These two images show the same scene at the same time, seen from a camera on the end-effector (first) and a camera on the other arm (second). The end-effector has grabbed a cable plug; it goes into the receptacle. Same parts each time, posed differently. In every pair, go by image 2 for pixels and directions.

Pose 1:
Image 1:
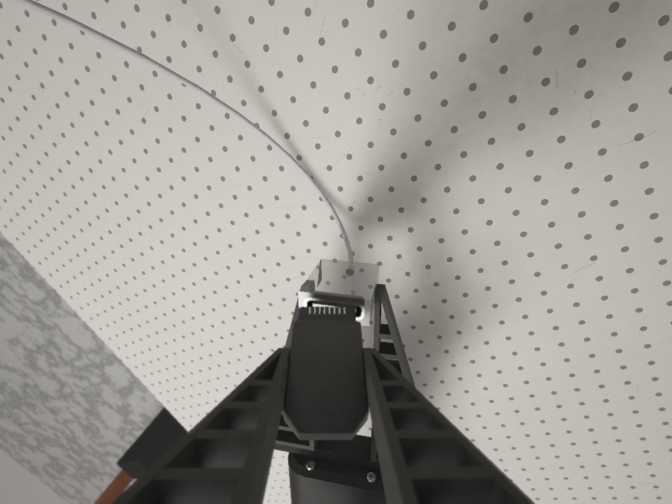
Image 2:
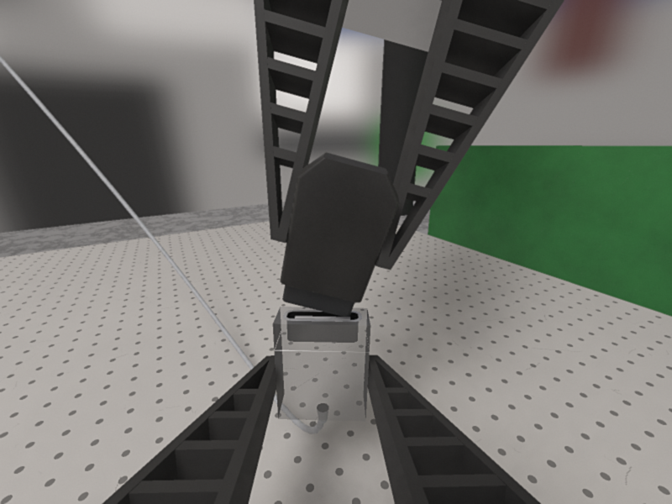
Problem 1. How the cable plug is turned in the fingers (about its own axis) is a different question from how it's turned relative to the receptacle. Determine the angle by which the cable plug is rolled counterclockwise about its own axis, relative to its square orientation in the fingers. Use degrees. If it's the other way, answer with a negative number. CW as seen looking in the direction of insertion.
0.0

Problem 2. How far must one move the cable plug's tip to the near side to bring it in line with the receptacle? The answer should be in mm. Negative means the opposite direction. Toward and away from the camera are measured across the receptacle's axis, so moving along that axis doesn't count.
1.1

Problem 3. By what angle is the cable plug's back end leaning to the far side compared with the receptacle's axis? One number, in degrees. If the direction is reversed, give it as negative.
-18.6

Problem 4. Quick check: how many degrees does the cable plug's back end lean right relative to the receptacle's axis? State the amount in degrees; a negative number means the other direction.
11.8

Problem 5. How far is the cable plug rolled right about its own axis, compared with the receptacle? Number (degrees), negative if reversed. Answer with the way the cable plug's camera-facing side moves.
-2.8

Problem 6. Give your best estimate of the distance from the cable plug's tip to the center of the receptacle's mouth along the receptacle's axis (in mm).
3.4 mm

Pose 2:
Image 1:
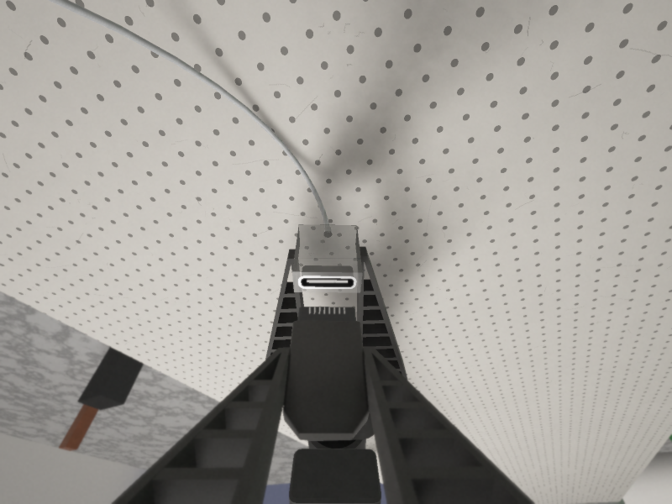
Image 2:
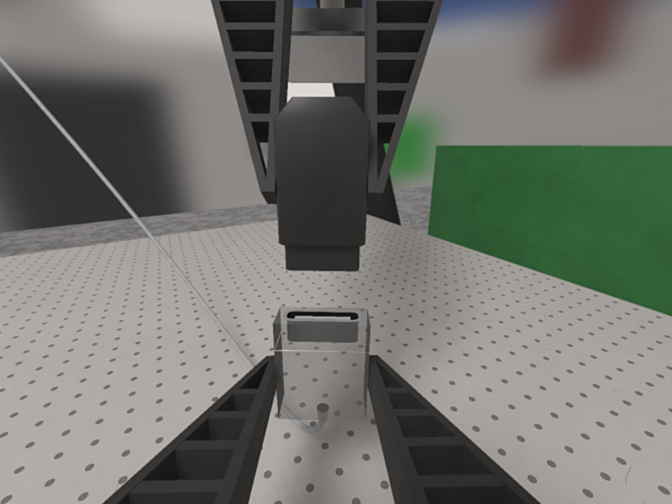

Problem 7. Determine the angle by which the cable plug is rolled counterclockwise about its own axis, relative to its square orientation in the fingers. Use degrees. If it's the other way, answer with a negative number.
0.0

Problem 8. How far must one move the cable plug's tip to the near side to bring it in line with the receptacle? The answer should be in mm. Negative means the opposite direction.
0.0

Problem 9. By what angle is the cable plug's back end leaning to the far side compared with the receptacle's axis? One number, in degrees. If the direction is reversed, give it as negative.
0.0

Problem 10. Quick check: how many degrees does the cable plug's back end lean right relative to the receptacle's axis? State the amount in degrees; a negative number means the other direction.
0.0

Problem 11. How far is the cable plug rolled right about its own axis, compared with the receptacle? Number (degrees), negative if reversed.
0.0

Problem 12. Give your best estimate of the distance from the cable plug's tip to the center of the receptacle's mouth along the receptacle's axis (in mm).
16.9 mm

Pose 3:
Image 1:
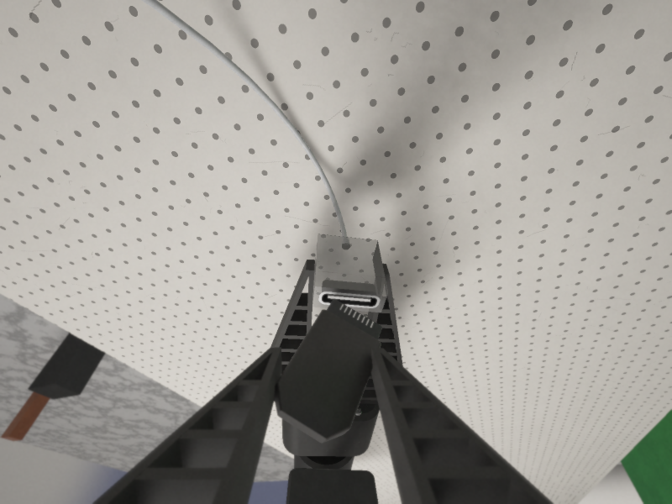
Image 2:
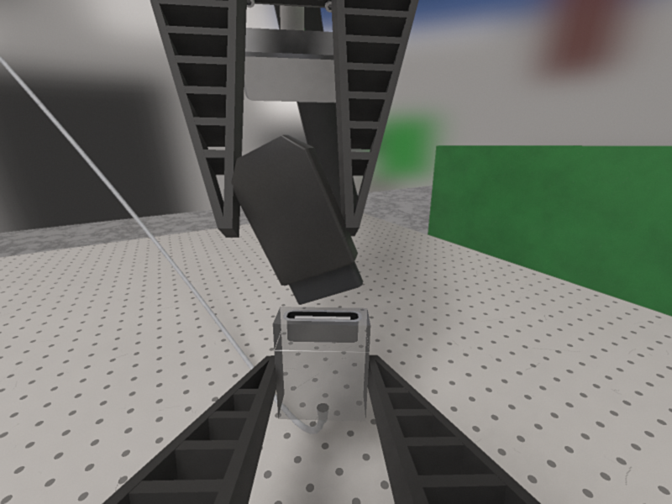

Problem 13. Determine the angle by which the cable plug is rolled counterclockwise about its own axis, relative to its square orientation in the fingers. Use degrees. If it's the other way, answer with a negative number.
-18.5

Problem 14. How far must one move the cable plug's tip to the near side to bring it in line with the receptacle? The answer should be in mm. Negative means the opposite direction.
-0.2

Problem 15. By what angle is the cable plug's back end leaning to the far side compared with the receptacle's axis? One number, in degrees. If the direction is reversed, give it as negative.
1.0

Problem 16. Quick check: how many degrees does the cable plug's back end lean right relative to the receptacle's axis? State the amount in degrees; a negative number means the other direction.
-23.6

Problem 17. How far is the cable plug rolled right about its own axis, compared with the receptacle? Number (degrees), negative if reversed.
-11.5

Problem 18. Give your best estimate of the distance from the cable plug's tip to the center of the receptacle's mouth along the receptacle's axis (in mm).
8.3 mm

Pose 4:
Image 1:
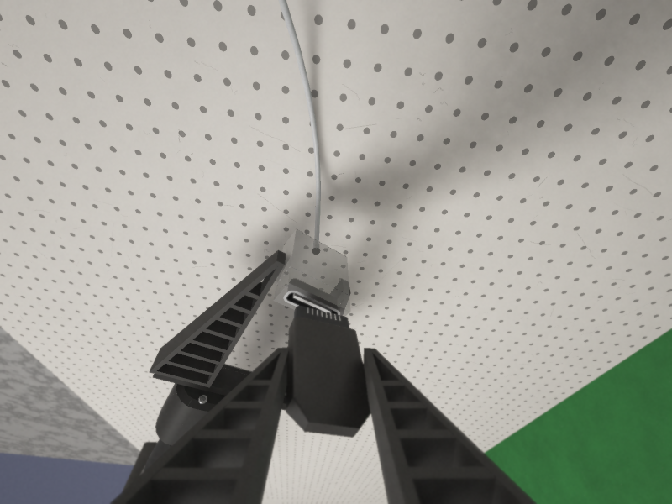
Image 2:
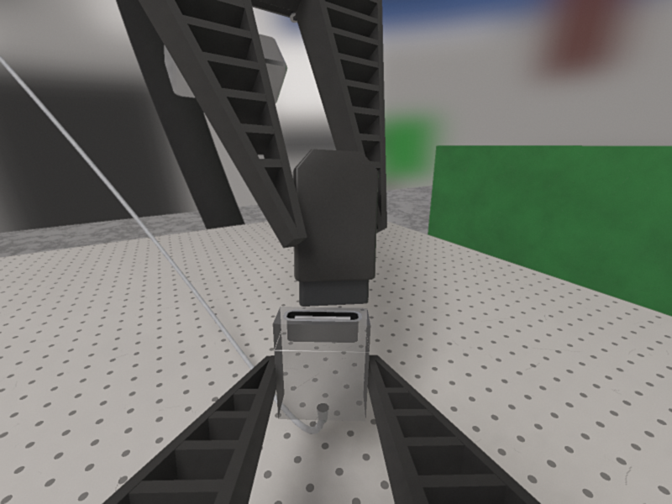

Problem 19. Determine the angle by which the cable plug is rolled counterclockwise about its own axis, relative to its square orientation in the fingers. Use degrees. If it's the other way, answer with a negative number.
-21.1

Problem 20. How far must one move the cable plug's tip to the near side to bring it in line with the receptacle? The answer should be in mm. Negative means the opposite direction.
1.2

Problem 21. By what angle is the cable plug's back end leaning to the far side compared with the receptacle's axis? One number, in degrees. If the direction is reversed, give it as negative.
9.0

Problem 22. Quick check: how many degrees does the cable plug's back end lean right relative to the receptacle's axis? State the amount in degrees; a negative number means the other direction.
0.1

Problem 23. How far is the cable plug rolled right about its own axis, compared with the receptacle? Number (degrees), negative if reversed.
12.4

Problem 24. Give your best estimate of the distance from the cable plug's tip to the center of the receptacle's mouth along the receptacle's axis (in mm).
4.1 mm
